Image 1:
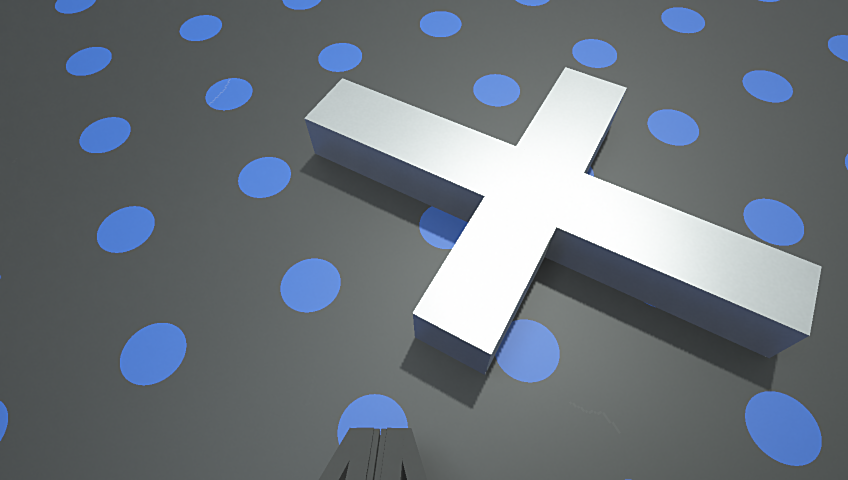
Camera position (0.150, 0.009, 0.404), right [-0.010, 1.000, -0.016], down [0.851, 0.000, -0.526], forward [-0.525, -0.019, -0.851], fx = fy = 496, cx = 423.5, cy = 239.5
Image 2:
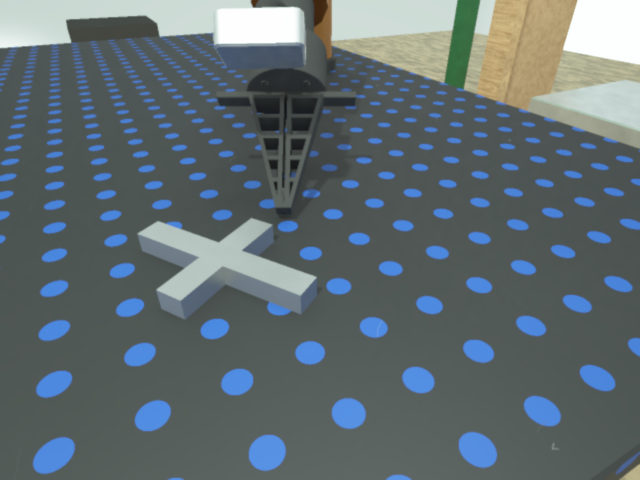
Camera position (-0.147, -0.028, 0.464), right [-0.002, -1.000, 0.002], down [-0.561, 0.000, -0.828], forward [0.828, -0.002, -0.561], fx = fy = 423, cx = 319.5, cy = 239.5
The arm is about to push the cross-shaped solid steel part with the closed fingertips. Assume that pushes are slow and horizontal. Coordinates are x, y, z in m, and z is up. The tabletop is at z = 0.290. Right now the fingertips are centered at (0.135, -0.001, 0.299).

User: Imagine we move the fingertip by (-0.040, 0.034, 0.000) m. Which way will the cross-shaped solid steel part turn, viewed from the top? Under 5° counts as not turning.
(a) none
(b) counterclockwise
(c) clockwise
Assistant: b
